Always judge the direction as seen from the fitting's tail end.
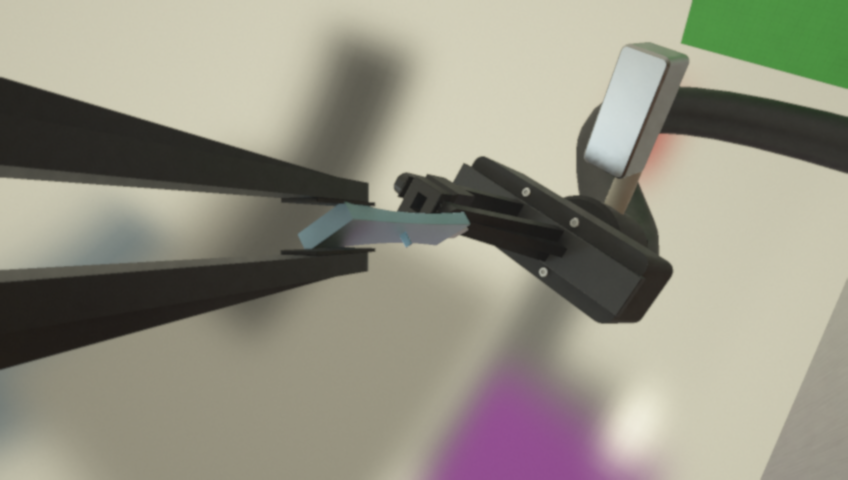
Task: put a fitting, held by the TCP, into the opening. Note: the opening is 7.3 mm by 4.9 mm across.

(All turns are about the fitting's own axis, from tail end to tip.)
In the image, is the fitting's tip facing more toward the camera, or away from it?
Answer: Away

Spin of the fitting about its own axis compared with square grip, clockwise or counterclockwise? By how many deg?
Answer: Counterclockwise, 31°

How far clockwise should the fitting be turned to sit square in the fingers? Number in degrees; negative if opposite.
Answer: +31
